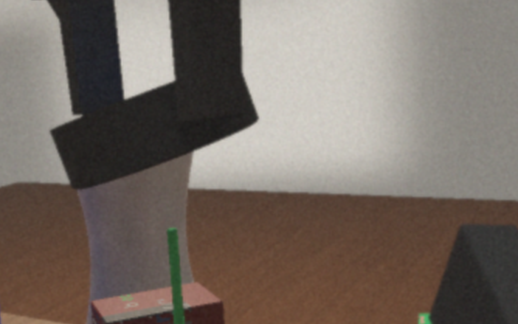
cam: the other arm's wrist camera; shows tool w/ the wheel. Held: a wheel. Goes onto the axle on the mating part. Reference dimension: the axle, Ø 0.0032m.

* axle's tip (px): x=172, y=228
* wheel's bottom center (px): x=166, y=154
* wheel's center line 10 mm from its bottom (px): x=153, y=121
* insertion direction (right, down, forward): [0.08, 0.98, 0.17]
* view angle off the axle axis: 76.2°
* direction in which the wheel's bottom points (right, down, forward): [0.35, 0.93, 0.09]

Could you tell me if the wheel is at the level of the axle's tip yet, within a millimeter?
no
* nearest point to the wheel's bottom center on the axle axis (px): x=166, y=154
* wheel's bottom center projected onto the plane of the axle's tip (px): x=171, y=229

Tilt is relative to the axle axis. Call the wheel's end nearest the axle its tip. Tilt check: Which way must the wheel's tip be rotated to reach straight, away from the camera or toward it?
The tip must be rotated 4.0° away from the camera.

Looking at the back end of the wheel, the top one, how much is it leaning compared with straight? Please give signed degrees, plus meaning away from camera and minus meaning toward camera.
+4.0°

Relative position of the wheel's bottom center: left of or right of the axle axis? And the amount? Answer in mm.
0.1 mm left

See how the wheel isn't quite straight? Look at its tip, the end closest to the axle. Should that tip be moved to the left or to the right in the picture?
Left

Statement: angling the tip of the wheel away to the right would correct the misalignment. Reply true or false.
false

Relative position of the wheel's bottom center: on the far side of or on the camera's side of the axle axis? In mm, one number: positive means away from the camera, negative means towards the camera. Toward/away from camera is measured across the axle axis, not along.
-0.1
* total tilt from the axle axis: 16.6°
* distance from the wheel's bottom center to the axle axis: 0.1 mm
